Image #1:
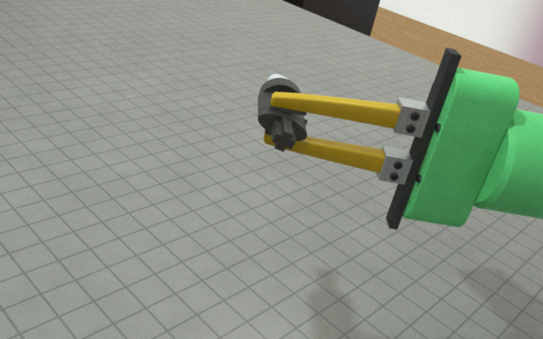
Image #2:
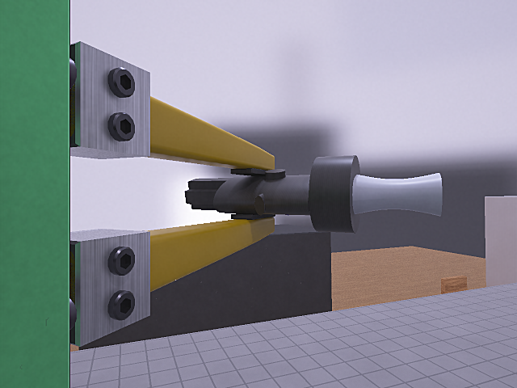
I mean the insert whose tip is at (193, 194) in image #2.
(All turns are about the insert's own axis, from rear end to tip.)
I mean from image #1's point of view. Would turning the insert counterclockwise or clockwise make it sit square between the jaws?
counterclockwise
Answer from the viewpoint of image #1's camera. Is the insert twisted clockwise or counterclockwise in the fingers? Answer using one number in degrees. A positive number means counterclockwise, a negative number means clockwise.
-14
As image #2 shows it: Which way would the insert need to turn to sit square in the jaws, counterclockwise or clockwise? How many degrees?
14° clockwise
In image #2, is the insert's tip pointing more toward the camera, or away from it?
away
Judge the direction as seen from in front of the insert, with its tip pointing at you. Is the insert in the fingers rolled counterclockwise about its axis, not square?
no
